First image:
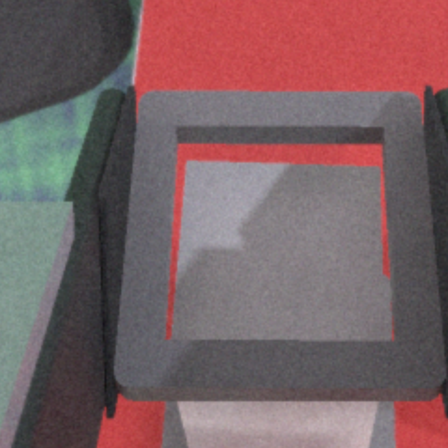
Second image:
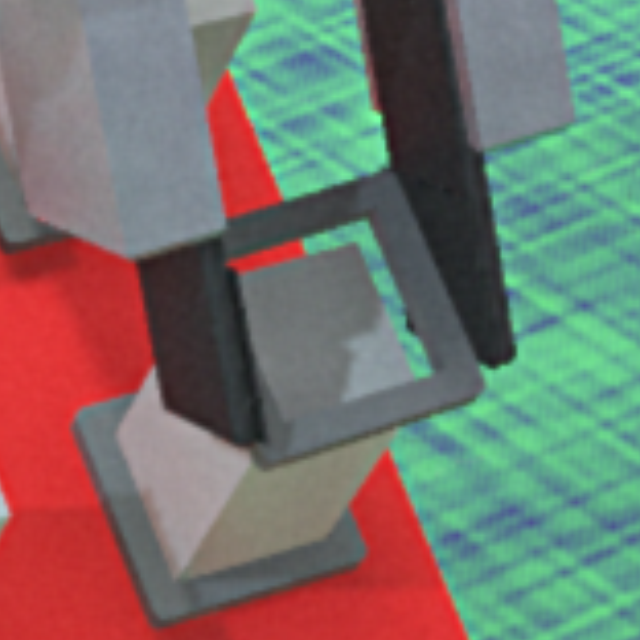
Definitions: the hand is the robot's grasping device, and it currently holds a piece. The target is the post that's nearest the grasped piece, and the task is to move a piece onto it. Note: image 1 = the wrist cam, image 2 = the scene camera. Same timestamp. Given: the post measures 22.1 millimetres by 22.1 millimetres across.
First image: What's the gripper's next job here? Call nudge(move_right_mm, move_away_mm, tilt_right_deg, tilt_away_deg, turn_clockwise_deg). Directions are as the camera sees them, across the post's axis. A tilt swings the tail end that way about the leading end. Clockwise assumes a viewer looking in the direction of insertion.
nudge(0.0, -0.1, 0, -3, 2)
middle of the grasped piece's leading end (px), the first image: x=279, y=243
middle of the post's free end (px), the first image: x=280, y=260
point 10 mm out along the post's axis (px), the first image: x=280, y=225
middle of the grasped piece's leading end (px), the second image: x=321, y=325
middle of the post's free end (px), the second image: x=311, y=340
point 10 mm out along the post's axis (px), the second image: x=331, y=307
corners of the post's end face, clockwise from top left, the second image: x=199, y=284, x=356, y=241, x=422, y=395, x=264, y=441
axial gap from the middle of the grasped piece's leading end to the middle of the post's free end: 4.8 mm
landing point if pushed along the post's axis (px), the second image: x=311, y=340
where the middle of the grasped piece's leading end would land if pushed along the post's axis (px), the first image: x=279, y=260
